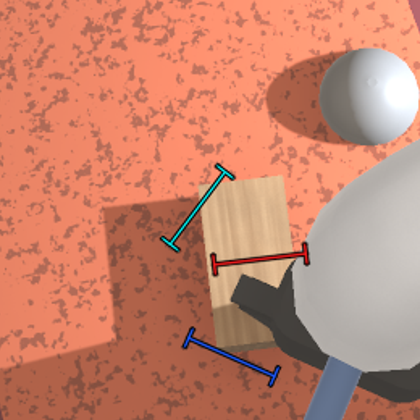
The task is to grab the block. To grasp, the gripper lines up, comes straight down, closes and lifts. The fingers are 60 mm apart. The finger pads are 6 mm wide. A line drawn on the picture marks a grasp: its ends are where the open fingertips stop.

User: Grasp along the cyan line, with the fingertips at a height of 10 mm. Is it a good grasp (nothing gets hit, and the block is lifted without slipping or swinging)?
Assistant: No.
